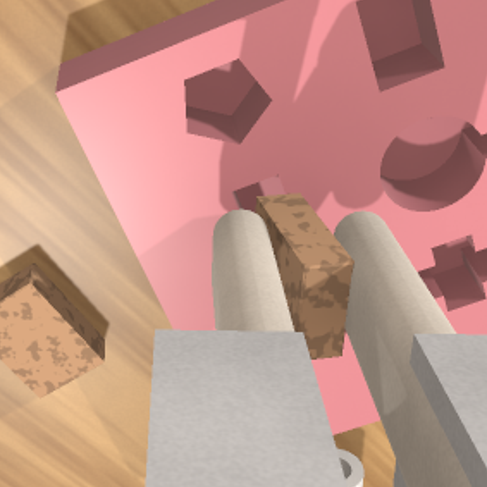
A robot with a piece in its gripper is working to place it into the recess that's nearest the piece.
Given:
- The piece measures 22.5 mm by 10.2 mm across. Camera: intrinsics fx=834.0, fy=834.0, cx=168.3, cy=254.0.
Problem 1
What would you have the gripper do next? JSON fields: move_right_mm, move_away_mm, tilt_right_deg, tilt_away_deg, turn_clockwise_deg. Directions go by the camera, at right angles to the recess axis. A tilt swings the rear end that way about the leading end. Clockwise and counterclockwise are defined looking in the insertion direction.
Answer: {"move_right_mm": 0.0, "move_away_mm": 0.6, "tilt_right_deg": -9, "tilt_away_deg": 1, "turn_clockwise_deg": -22}

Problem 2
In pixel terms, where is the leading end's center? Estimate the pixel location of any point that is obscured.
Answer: [274, 238]

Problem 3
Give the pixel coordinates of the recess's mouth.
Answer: [270, 224]

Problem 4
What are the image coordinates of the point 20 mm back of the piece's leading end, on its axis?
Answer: [302, 281]

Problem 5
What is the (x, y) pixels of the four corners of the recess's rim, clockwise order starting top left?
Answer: [231, 191], [278, 174], [307, 254], [262, 270]

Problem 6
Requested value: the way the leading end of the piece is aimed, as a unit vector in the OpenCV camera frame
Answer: [-0.19, -0.48, 0.86]

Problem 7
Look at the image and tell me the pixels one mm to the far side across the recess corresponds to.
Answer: 3.5

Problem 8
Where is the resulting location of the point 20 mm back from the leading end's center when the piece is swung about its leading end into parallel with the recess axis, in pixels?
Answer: [289, 286]

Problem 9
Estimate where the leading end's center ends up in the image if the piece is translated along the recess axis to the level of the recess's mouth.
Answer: [269, 222]

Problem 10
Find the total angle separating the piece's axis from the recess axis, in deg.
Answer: 9

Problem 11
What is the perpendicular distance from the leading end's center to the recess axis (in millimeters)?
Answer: 1
